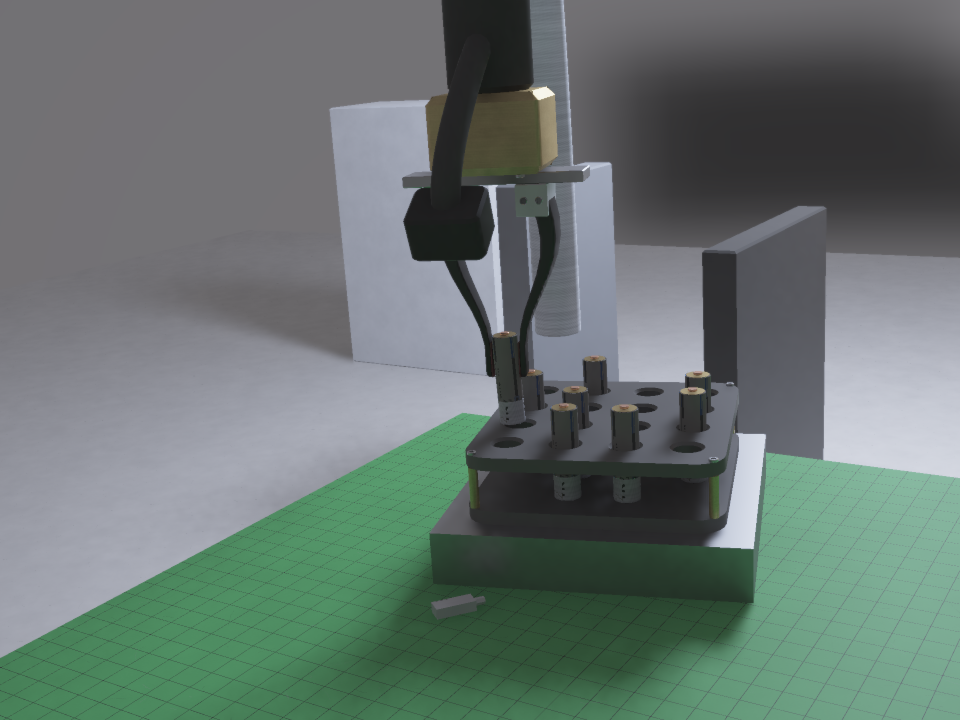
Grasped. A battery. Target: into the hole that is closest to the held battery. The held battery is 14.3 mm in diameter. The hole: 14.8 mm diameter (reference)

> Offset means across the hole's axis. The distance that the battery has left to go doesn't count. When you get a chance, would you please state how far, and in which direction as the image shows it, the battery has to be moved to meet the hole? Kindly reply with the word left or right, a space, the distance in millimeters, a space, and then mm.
right 4 mm

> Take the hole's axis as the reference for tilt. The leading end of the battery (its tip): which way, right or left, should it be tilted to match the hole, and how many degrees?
Left, 2°
